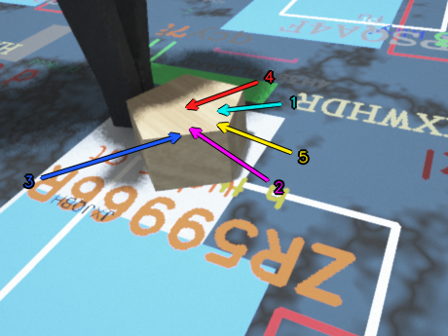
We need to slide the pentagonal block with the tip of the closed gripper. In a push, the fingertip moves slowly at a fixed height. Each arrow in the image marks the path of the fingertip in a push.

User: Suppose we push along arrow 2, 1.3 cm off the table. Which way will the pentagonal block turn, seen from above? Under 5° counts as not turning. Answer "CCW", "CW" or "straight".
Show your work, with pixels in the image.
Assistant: The push goes from (267, 180) to (191, 129).
In the image, it goes mostly left.
The center of mass is at (189, 130).
The push's line passes through the center of mass.
Pushing left, through the center of mass, slides it with almost no turn.
Answer: straight
